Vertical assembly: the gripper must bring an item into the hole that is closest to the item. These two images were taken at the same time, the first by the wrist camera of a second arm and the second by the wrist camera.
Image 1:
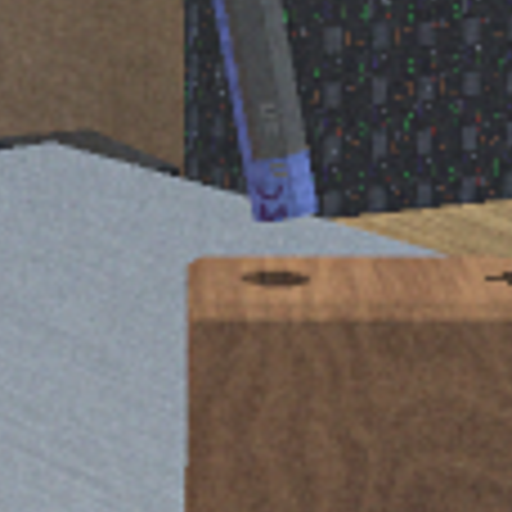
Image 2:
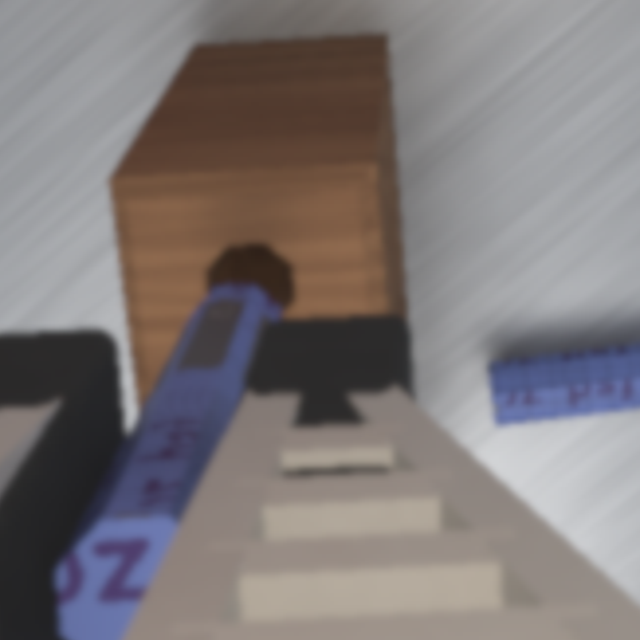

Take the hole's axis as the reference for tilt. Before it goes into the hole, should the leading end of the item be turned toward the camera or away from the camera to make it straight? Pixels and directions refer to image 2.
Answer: toward

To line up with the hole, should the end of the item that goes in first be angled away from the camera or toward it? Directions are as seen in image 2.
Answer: toward

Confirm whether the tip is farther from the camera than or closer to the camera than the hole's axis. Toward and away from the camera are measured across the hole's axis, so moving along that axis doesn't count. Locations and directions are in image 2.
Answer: Farther

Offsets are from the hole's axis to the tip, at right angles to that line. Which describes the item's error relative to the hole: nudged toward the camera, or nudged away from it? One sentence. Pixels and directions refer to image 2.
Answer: It's nudged away from the camera.

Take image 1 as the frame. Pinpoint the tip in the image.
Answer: (285, 214)

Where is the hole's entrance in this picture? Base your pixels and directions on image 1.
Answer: (276, 277)

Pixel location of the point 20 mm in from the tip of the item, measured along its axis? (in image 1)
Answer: (255, 45)

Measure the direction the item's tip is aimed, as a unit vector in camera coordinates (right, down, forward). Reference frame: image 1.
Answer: [0.20, 0.95, 0.22]

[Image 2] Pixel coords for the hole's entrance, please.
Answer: (249, 286)

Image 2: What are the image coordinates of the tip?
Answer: (237, 329)

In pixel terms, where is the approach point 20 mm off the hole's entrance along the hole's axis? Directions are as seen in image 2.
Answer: (223, 377)

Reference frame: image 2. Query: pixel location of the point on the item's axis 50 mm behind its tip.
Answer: (171, 513)

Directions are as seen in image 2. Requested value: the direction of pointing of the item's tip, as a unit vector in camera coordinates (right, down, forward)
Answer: [-0.07, -0.11, 0.99]

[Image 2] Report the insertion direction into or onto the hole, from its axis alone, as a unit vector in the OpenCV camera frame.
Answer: [-0.03, -0.29, 0.96]

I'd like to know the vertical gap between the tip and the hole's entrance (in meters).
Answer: 0.0077 m

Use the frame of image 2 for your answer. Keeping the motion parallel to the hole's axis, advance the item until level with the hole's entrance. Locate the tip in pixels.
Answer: (246, 296)

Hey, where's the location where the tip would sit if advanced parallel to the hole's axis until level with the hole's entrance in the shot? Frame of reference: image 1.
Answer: (284, 278)
